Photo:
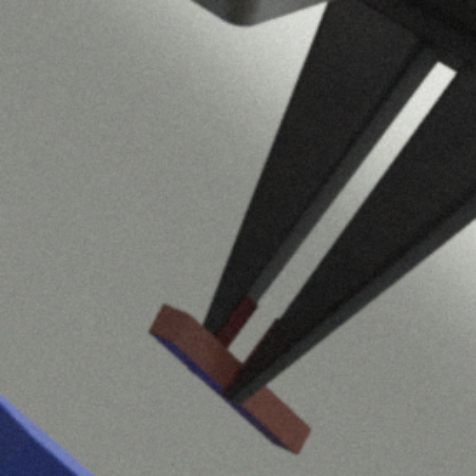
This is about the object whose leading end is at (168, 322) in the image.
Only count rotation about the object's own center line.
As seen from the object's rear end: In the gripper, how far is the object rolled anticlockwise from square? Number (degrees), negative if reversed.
-11
